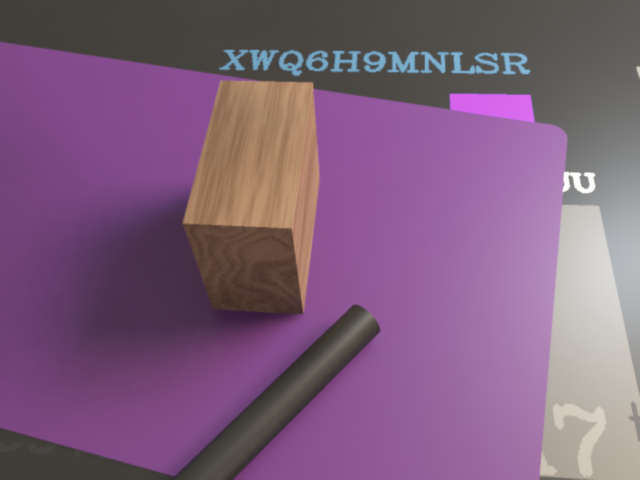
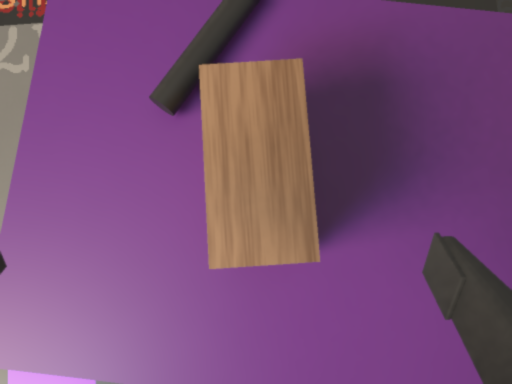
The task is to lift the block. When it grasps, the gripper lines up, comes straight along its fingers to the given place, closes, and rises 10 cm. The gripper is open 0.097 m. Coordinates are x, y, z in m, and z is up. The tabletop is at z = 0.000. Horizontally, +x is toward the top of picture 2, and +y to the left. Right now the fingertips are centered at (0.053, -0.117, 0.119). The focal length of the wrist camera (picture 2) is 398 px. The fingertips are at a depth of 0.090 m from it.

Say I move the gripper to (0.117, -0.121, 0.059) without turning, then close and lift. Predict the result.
It's held firmly, and lifts cleanly.

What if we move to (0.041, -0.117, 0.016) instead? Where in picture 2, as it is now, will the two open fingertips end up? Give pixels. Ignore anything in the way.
(135, 273) and (337, 276)
